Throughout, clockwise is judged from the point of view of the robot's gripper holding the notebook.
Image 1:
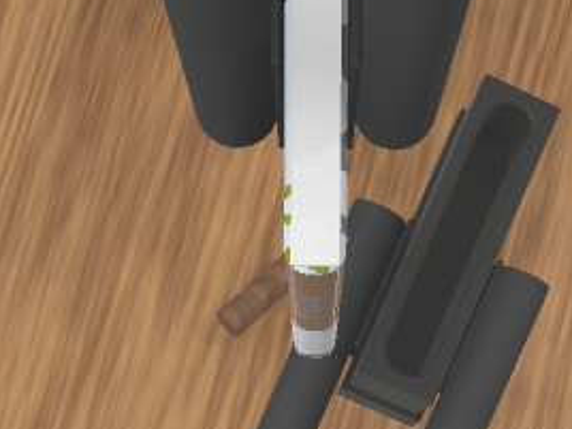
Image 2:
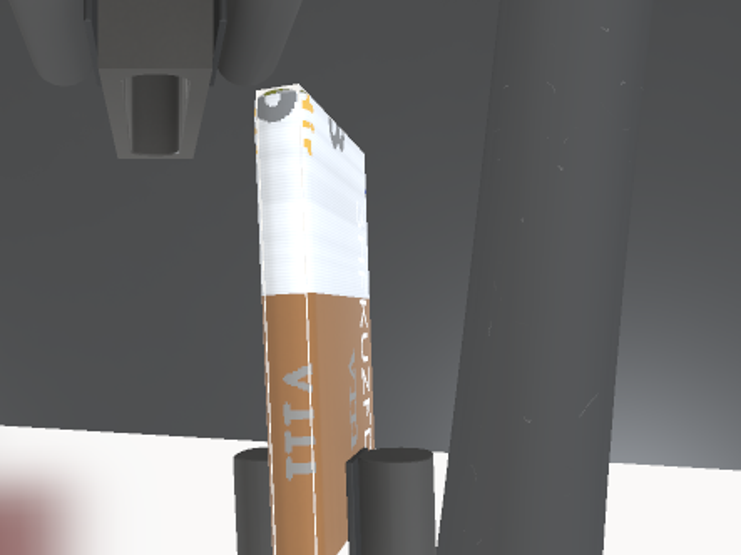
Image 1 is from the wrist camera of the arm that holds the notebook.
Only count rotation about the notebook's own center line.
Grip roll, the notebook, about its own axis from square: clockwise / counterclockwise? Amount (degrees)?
0°
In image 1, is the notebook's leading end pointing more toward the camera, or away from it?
away
